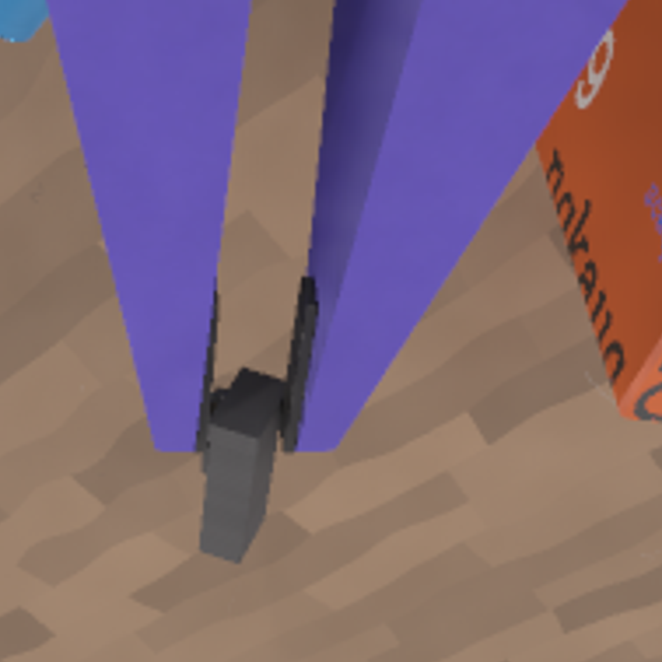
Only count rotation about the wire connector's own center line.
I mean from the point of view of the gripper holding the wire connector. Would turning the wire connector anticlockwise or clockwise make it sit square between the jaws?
anticlockwise
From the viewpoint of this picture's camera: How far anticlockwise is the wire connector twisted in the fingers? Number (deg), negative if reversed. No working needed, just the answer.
-25
